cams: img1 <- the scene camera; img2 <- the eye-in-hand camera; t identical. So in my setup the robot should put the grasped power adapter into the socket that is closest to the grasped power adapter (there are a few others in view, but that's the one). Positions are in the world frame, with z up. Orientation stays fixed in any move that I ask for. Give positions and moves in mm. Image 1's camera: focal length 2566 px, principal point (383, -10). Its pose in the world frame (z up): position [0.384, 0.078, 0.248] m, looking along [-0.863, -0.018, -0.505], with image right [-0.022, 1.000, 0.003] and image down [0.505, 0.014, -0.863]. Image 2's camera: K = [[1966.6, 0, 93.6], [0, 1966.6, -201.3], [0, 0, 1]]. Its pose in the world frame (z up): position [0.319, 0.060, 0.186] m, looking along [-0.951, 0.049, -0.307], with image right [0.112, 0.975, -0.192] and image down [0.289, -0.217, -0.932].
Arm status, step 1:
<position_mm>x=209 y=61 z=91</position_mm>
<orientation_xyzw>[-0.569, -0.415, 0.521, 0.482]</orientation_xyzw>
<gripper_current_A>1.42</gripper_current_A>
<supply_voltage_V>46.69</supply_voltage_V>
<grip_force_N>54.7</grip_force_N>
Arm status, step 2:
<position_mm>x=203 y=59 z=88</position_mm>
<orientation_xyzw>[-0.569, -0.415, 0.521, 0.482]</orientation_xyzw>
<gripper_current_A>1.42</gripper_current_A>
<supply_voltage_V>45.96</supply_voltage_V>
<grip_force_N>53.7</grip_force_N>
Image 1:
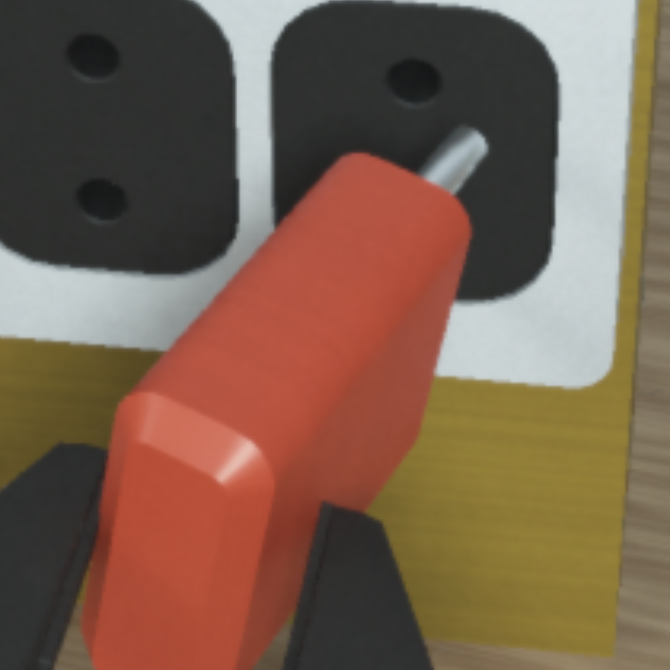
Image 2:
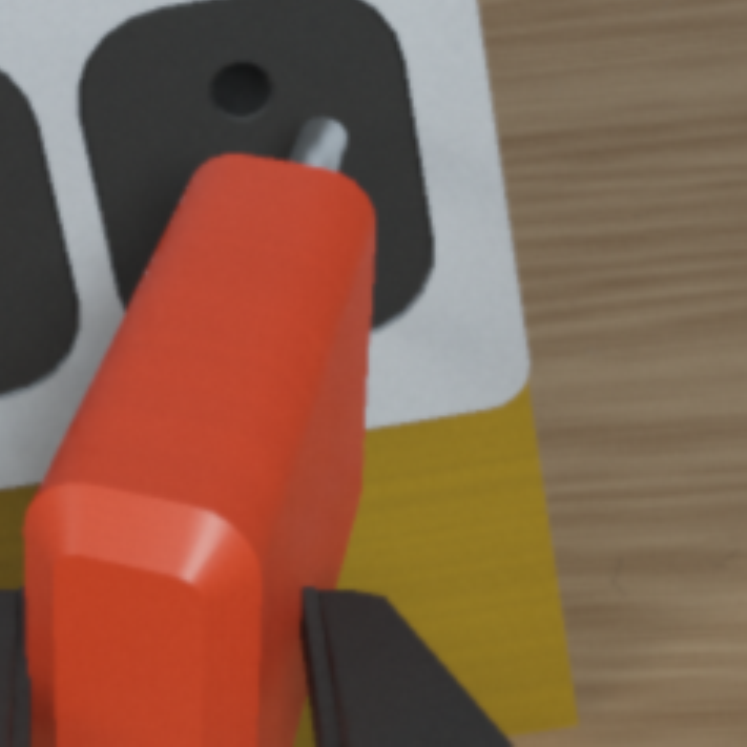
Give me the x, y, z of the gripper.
x=203 y=59 z=88
